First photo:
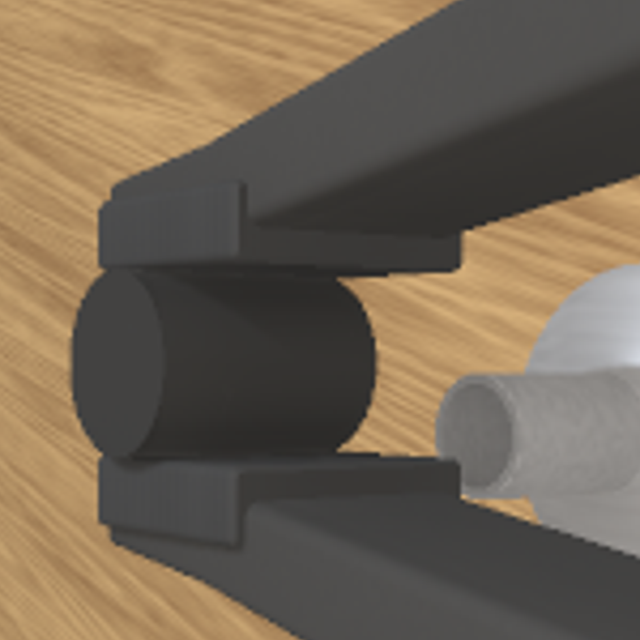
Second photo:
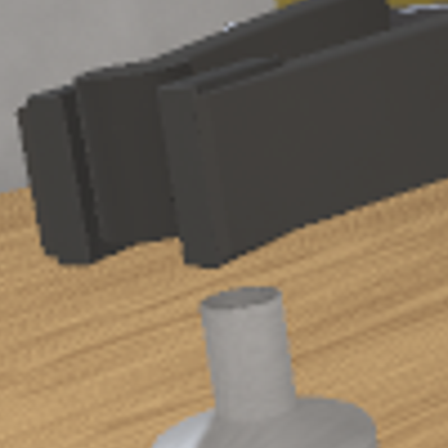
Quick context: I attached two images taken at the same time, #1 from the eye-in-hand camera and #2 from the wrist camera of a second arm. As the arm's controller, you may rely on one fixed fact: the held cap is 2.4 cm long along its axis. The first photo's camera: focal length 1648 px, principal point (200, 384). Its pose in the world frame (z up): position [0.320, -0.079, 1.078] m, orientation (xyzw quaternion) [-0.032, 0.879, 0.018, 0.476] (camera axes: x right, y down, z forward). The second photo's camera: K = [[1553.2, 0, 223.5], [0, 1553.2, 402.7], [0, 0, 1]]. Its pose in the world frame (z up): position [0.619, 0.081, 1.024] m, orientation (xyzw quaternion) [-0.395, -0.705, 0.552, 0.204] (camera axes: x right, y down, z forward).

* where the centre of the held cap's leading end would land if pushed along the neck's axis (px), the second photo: (172, 311)
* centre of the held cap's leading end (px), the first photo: (324, 364)
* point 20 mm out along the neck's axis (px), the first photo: (313, 440)
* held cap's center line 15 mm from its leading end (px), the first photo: (196, 363)
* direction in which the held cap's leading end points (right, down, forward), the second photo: [0.15, 0.94, 0.31]
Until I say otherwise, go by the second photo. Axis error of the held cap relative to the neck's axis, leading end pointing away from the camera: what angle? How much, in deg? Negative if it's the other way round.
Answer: 0
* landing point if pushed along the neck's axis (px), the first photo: (422, 365)
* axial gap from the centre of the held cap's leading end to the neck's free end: 12.6 mm
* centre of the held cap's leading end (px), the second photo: (159, 230)
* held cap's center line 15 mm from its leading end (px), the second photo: (142, 129)
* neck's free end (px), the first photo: (475, 436)
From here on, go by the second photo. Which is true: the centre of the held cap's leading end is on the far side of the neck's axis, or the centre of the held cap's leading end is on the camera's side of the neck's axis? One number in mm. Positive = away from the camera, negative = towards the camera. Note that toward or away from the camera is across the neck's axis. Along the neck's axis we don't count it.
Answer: -2.3
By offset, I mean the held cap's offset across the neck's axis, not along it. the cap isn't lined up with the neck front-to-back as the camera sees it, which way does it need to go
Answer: back, away from the camera
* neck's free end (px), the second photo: (240, 297)
